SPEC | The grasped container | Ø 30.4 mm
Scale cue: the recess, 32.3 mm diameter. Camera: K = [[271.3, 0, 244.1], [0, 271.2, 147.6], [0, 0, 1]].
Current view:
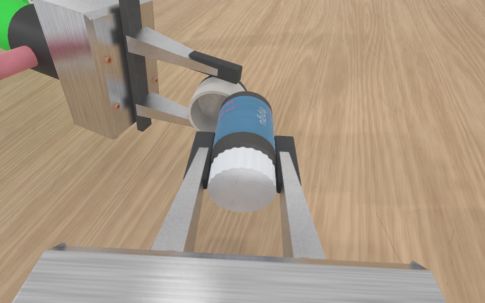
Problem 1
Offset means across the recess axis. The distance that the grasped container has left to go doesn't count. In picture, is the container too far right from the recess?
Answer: Yes
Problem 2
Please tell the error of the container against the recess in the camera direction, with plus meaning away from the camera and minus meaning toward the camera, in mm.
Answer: -11.4 mm
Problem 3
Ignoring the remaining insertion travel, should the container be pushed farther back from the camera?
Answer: Yes.
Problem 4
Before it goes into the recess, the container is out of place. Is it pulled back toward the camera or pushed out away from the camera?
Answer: Pulled back
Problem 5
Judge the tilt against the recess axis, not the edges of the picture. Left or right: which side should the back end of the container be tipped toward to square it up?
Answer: Left
